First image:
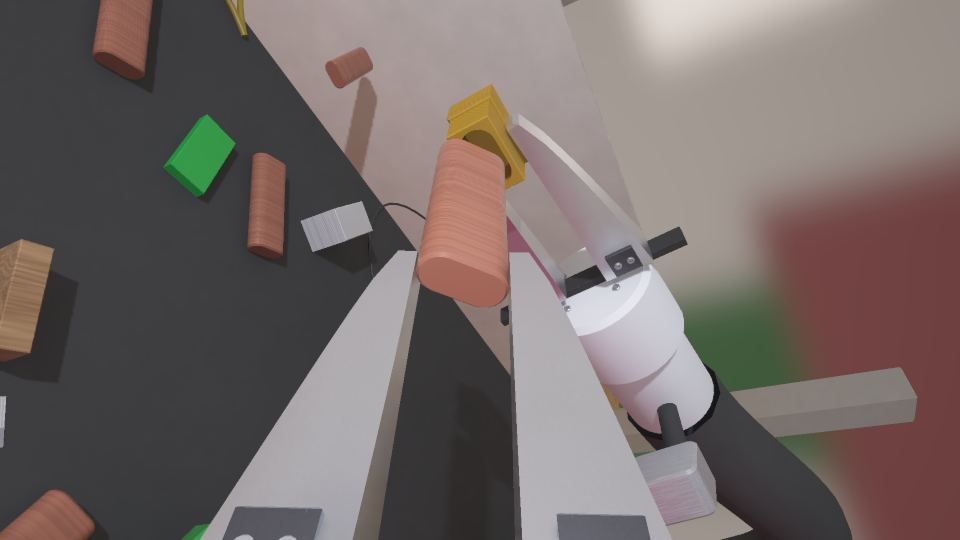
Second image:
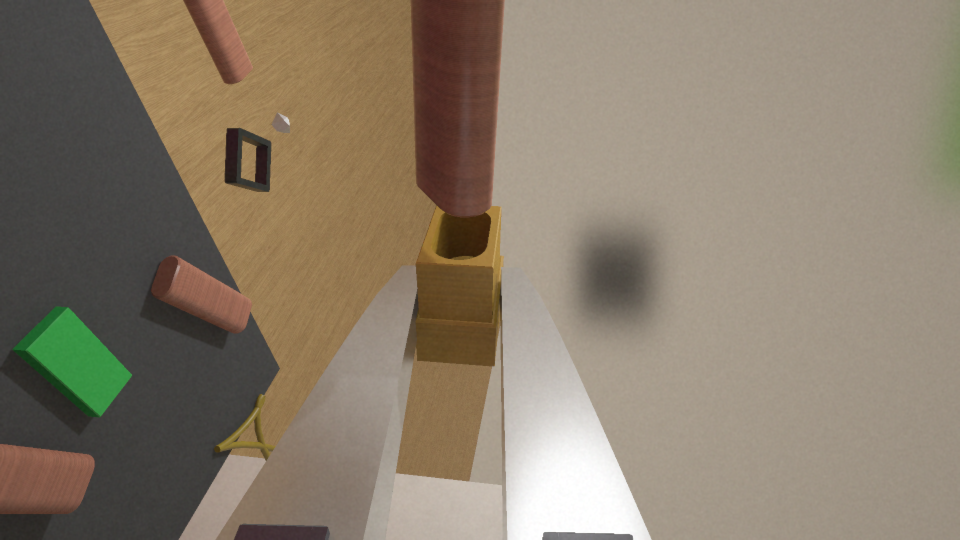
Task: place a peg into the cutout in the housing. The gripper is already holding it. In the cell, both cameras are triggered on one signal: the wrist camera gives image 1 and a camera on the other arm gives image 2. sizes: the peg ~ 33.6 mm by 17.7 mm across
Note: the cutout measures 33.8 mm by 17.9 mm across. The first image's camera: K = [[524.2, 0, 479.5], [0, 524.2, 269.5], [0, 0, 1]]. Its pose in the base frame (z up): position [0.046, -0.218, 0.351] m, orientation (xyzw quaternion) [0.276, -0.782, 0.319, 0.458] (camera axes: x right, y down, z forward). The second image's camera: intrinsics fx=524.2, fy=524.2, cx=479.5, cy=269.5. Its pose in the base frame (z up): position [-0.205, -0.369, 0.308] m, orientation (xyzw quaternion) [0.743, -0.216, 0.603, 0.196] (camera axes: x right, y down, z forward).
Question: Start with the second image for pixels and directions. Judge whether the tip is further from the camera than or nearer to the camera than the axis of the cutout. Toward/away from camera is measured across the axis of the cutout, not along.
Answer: Further
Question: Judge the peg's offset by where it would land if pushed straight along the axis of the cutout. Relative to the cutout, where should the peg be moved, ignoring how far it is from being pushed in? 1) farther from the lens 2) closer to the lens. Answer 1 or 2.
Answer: 2
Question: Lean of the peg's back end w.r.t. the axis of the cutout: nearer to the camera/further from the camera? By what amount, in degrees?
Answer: 0°
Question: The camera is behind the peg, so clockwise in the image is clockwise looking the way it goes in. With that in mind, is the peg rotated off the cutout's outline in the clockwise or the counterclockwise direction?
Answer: It's rotated off in the counterclockwise direction.
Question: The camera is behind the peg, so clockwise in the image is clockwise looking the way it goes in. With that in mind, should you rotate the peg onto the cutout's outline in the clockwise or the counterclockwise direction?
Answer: Rotate it in the clockwise direction.
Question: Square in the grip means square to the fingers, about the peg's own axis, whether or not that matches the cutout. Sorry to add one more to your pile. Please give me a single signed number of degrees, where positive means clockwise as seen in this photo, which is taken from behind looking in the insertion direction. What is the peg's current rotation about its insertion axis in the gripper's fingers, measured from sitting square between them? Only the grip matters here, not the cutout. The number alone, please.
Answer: 25
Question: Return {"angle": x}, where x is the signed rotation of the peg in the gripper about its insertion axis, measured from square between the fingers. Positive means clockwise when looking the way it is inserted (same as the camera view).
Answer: {"angle": 25}
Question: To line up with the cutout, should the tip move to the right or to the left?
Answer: Right
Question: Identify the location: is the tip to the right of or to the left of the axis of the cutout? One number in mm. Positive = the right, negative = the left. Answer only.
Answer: -3.0
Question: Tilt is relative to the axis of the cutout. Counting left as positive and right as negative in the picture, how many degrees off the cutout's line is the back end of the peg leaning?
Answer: -2°
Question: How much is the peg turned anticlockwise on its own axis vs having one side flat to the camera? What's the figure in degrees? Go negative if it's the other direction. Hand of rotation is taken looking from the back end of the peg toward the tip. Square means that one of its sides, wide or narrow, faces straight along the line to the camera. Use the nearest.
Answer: 27
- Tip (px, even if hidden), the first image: [471, 161]
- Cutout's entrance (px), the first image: [486, 159]
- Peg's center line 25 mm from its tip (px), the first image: [470, 186]
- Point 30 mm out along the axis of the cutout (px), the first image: [483, 189]
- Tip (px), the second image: [452, 195]
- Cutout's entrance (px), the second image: [462, 231]
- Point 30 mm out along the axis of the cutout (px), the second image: [461, 144]
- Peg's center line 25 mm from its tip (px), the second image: [453, 121]
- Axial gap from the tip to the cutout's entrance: 9.8 mm
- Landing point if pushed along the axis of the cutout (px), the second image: [453, 221]
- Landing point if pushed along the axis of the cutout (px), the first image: [473, 152]
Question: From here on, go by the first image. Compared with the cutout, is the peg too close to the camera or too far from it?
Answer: Too close
